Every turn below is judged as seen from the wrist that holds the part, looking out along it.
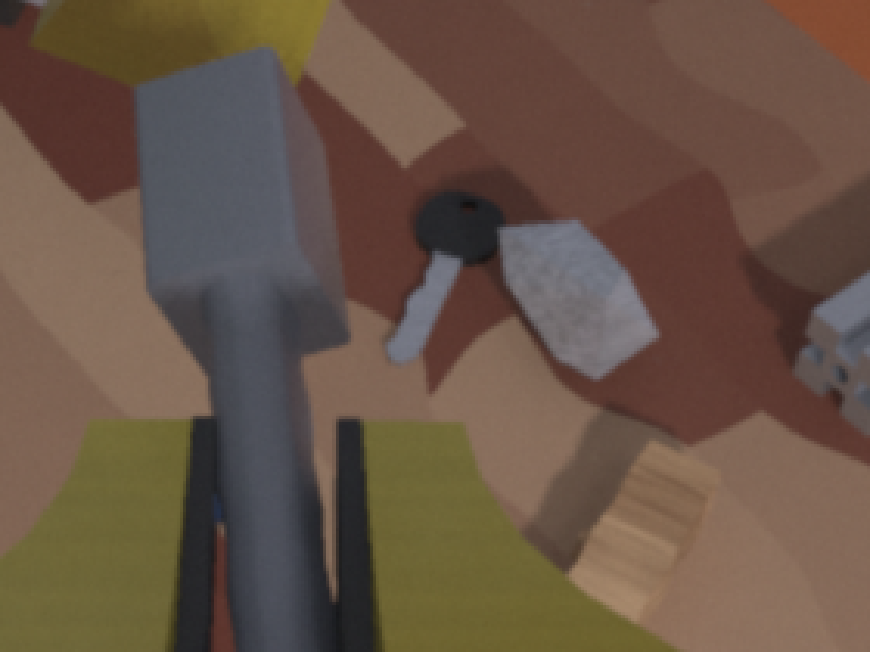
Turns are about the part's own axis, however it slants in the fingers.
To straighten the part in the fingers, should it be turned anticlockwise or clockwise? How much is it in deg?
Clockwise, 20 degrees
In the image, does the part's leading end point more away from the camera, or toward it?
Away
